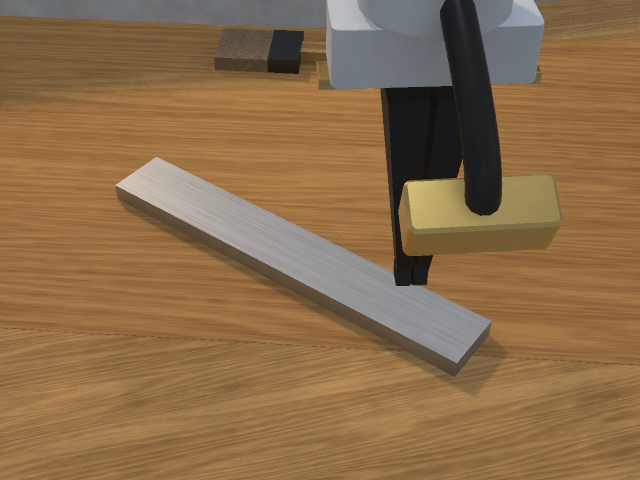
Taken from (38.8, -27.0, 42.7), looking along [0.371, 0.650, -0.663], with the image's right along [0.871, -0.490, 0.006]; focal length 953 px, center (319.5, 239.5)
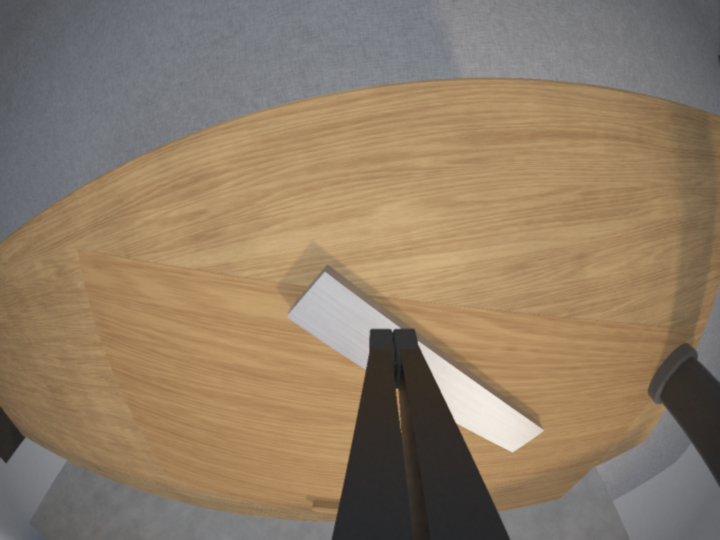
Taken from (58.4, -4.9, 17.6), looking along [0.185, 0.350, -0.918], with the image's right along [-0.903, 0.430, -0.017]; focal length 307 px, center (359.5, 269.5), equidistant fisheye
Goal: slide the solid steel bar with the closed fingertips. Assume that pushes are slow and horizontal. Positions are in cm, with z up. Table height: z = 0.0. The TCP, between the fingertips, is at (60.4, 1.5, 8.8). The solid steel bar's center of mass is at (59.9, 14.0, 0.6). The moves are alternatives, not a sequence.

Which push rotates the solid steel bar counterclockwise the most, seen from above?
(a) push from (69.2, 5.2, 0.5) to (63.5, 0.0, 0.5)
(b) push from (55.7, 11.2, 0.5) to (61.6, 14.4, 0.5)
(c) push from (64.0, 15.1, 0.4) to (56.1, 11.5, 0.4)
(b)

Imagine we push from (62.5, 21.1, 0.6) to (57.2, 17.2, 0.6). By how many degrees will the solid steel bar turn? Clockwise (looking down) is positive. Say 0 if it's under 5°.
-15

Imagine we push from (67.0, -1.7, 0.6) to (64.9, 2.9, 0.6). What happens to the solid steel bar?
It slides along with almost no turn.

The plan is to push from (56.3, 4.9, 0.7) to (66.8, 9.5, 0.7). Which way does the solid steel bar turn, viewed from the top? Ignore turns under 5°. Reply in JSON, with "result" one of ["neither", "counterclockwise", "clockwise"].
{"result": "counterclockwise"}

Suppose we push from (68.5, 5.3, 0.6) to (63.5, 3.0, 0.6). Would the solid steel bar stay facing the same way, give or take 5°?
No

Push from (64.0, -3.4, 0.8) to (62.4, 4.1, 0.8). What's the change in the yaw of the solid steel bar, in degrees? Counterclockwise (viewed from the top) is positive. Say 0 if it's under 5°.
0

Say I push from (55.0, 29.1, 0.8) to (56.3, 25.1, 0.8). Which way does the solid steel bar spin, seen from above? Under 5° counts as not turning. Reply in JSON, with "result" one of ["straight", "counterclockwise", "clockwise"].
{"result": "straight"}
